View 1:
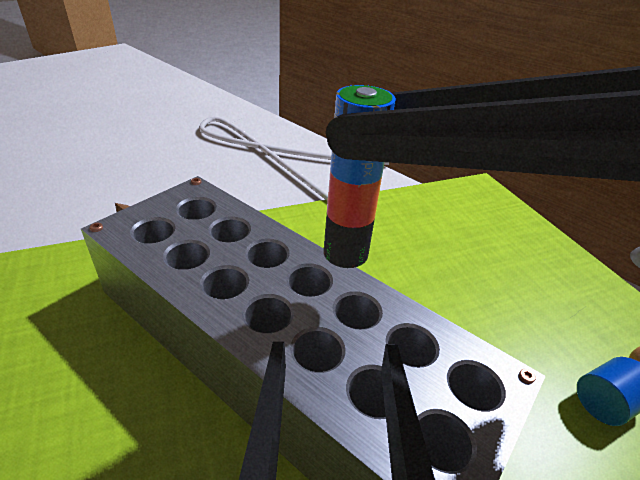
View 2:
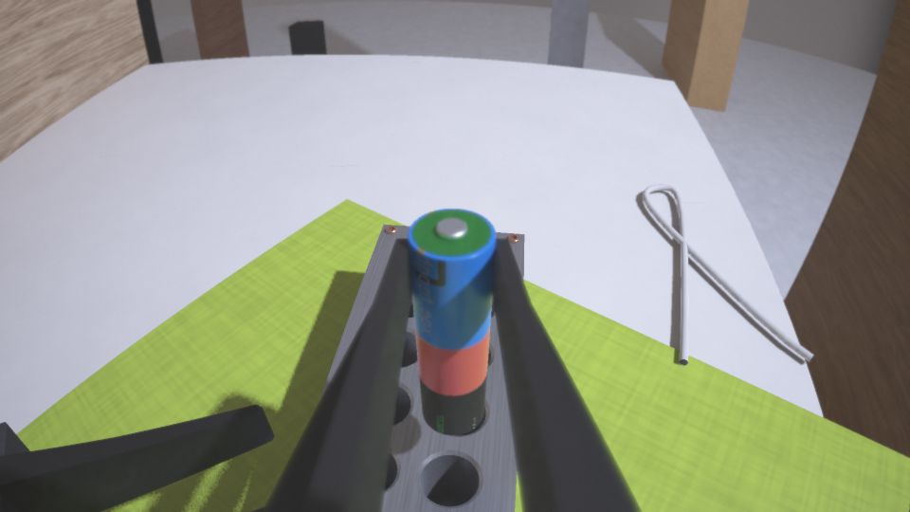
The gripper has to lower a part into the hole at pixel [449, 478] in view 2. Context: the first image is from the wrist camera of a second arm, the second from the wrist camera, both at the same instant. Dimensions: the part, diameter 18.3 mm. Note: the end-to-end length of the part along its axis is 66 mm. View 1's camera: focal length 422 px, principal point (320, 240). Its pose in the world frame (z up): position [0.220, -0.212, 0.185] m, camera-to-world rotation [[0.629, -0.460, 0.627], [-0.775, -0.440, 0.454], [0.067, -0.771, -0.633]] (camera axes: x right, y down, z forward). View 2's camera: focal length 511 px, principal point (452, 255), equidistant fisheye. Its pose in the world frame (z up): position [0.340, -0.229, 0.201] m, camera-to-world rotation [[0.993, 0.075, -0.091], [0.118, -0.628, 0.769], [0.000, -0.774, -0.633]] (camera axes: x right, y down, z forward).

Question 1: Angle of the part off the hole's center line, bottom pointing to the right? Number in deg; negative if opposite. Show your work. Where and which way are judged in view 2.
Bottom at (453, 410)
50 mm back along its center line: (452, 285)
If it were straight, that would be at (453, 286)
The difference has a component of 1.2 px to the left
At about 4.44 px/mm, that's 1.2 / 4.44 = 0.3 mm
Its upper end leans asin(0.3 / 50) = 0° that way
So: 0
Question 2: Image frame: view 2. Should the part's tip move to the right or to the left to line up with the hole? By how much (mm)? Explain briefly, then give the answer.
Bottom at (453, 410), hole at (449, 478)
Gap along the axis ≈ 26.6 mm
Pushed straight in, it lands at (453, 452)
Its miss has a component of 3.4 px to the right
Scale that way ≈ 3.02 px/mm
Offset = 3.4 / 3.02 = 1.1 mm
So: left, 1.1 mm
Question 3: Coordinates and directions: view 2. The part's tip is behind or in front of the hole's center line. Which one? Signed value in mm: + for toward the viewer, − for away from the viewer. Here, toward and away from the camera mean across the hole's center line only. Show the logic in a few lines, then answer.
View 2: bottom at (453, 410), hole at (449, 478)
View 1: bottom at (345, 253), hole at (357, 309)
Let g be the gap along the axis, d the offset away from view 2's camera, and s the offset to the right in view 2
s ≈ 1.1 mm
In view 2 it looks 20.4 mm out along the axis: 0.44 g + 0.9 d - 0.01 s = 20.4
In view 1 it looks 21.1 mm out along the axis: 0.67 g + 0.26 d + 0.7 s = 21.1
Solving: g = 26.6 mm, d = 9.7 mm
So: -9.7
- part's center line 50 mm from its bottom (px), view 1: (360, 139)
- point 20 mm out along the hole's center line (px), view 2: (449, 449)
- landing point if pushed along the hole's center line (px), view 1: (339, 298)
